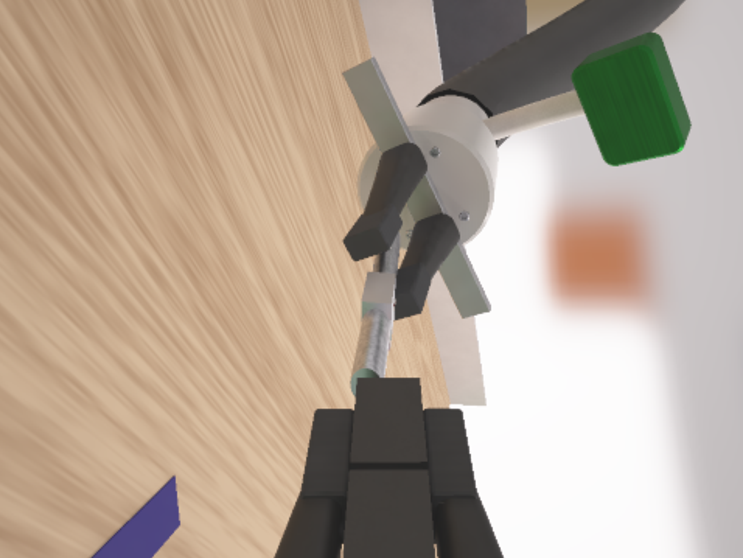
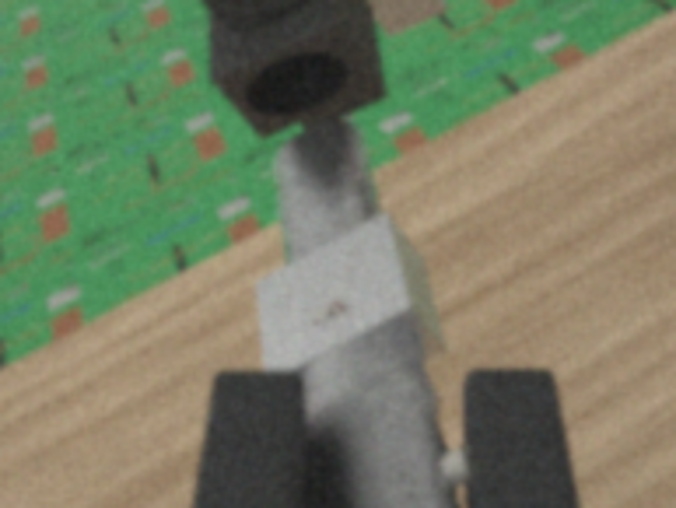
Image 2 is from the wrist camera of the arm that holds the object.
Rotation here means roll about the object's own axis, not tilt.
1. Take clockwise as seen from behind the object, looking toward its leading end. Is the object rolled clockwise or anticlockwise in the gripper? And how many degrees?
Anticlockwise, 28.5 degrees
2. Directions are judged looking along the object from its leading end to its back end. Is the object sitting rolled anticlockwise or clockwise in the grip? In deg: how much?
Clockwise, 28.5 degrees
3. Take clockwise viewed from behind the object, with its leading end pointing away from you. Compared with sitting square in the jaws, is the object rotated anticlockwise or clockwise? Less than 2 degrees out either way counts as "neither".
Anticlockwise
